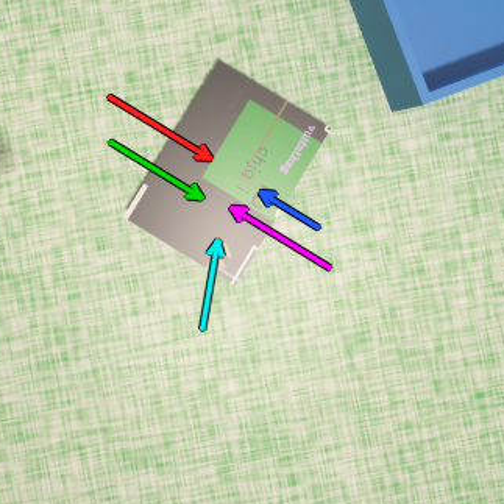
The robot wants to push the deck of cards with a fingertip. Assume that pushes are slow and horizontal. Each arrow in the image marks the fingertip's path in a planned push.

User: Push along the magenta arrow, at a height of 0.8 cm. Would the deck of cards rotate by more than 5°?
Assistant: Yes
